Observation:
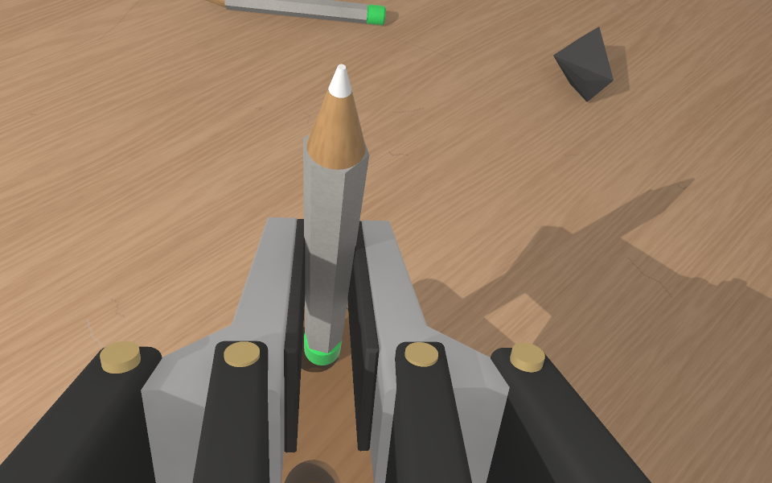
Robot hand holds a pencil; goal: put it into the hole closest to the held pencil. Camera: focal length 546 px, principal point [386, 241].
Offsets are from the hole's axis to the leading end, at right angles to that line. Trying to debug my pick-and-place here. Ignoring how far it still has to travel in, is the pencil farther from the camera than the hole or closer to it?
Closer
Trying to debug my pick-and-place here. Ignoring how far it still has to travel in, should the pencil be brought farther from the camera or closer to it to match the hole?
Farther
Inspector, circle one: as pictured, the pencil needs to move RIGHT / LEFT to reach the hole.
Left
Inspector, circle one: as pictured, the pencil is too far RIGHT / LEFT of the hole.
Right
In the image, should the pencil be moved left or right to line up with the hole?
Left
